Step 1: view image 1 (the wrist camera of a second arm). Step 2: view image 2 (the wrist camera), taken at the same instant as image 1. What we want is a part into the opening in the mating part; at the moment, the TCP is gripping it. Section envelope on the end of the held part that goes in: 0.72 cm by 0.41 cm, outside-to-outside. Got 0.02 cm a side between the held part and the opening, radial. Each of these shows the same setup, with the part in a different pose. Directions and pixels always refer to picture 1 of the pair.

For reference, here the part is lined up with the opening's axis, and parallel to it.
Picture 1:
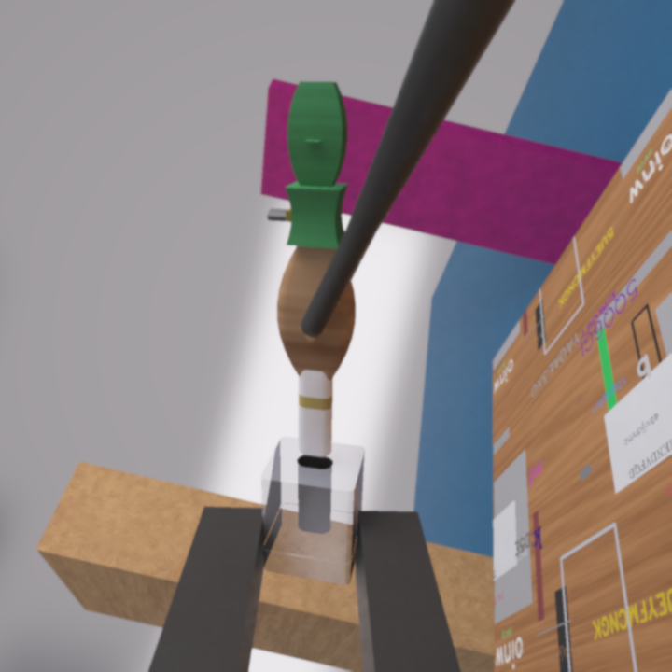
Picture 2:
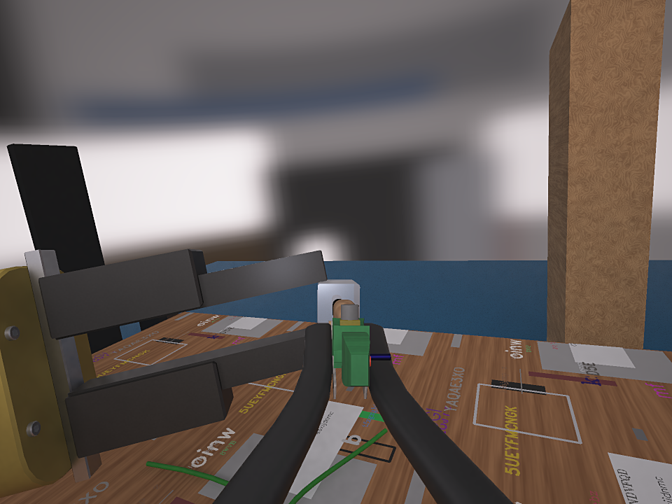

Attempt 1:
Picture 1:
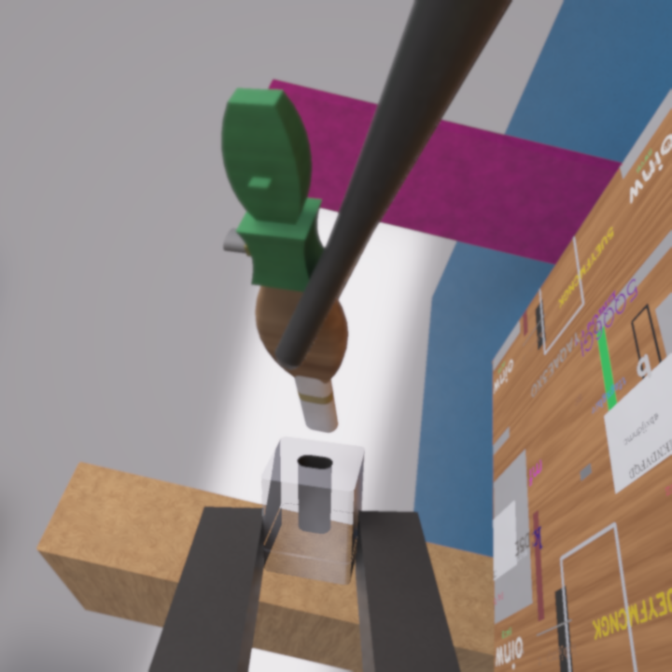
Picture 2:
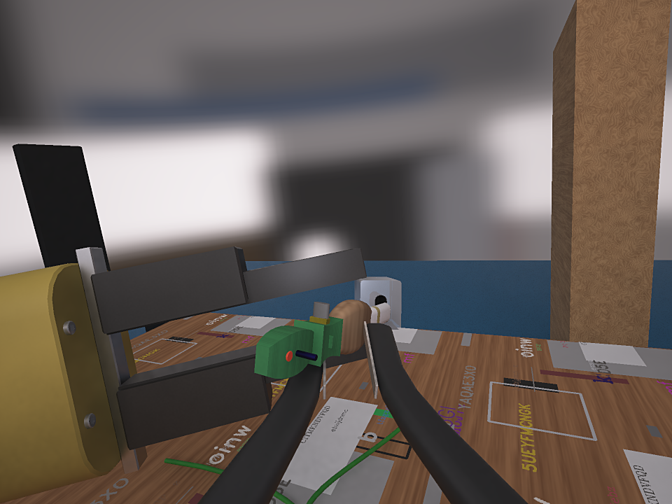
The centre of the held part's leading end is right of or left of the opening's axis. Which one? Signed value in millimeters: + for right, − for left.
1.4
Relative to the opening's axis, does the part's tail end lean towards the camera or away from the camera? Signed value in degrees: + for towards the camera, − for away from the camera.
29
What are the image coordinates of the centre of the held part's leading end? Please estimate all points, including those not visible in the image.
(321, 423)

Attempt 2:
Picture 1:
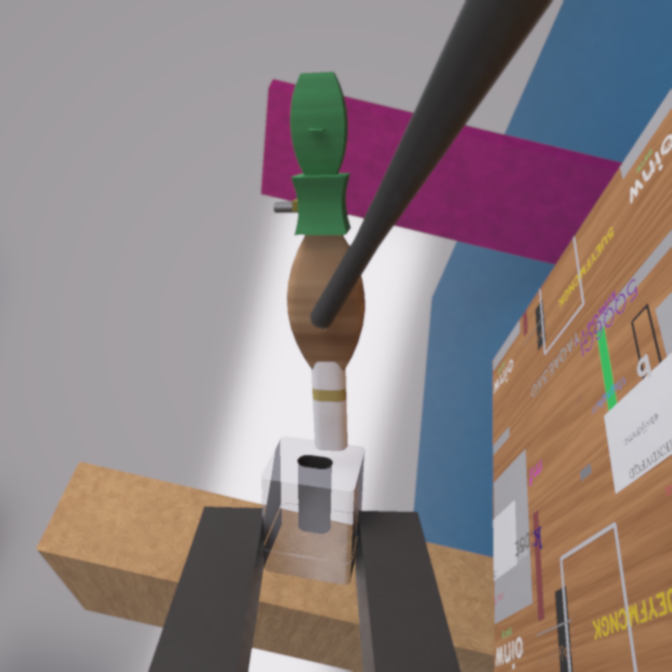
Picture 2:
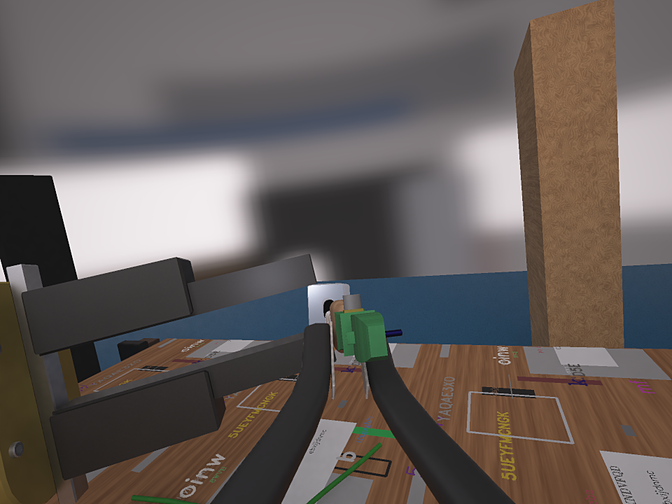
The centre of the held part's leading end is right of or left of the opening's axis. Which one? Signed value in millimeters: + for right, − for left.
3.5
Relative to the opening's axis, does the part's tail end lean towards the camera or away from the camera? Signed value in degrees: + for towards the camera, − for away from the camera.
-3
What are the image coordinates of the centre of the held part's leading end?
(331, 446)

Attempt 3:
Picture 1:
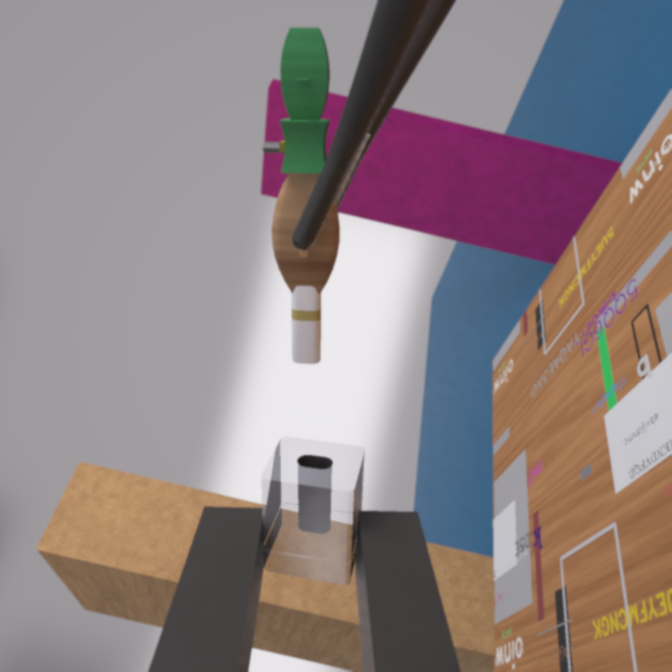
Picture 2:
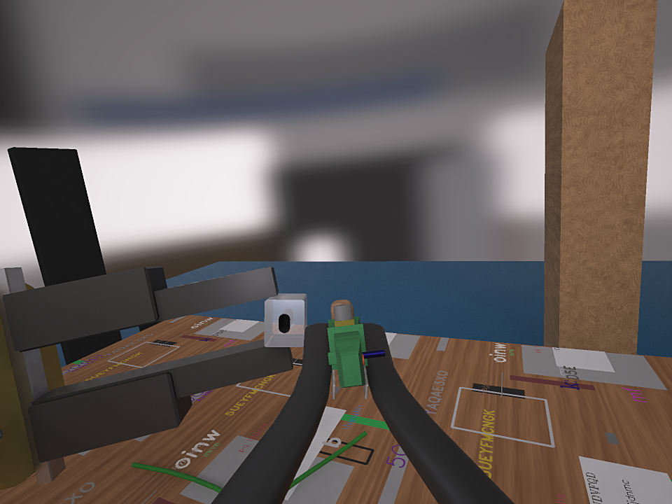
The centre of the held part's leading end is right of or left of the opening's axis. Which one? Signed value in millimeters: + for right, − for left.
-2.1
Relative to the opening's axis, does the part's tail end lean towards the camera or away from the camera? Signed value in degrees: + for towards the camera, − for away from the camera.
1
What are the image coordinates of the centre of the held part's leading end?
(306, 360)

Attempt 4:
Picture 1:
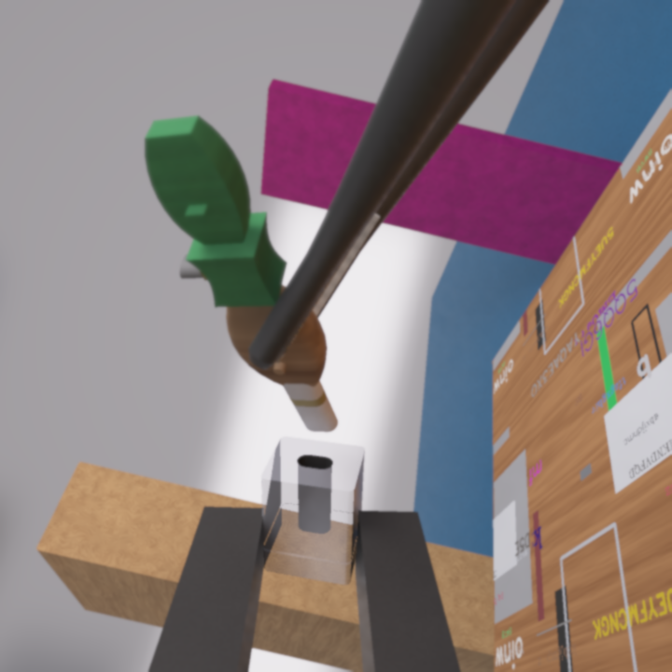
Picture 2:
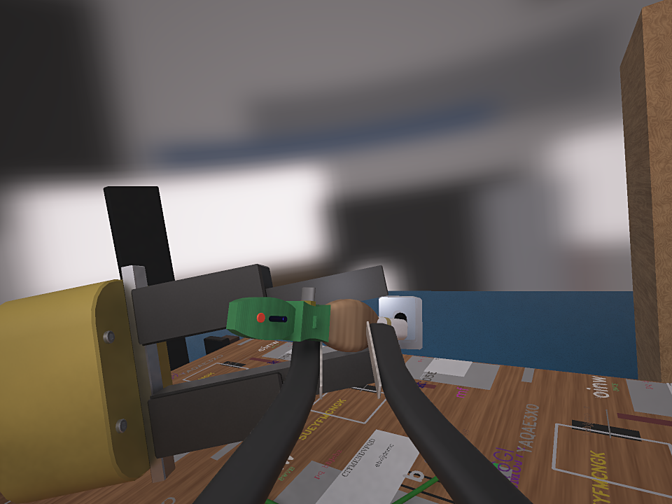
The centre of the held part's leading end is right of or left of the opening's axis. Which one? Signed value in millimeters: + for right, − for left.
1.4
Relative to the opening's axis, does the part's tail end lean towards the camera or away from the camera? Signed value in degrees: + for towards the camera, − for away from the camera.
32
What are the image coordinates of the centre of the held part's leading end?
(322, 423)

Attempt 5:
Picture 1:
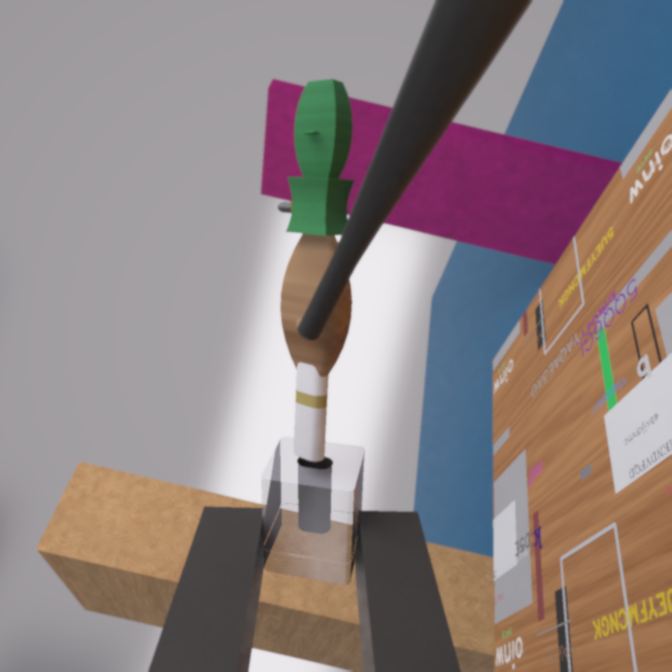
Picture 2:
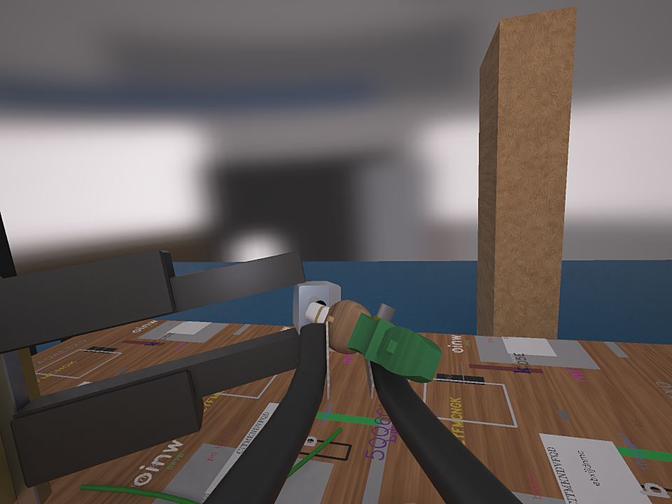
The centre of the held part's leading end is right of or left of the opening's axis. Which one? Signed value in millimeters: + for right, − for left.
-1.3
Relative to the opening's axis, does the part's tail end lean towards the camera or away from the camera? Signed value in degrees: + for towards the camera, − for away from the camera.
-10
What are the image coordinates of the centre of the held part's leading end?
(308, 455)
